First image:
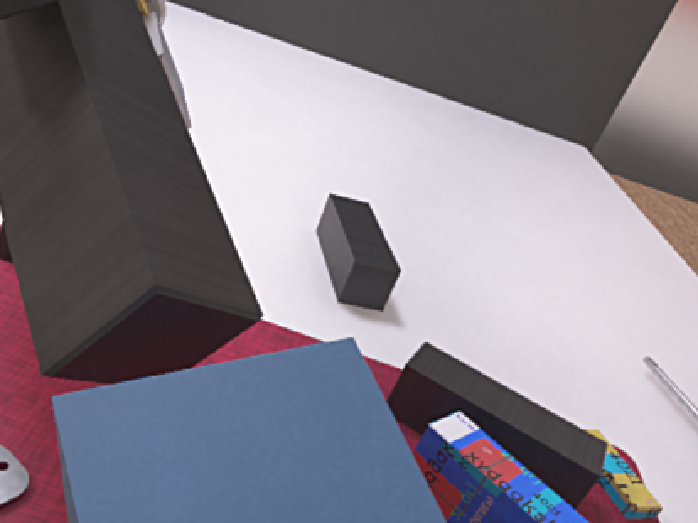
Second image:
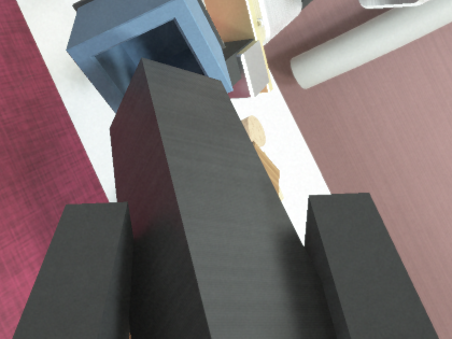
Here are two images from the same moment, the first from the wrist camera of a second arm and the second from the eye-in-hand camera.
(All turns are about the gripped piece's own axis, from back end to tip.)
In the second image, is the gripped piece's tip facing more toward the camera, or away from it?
Away
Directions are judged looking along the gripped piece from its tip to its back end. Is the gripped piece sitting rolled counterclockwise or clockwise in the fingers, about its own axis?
Counterclockwise
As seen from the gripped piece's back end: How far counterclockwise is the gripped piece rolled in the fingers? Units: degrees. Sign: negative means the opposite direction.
-28.7
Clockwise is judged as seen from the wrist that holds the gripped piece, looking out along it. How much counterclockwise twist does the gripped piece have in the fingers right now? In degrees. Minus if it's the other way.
-28.7
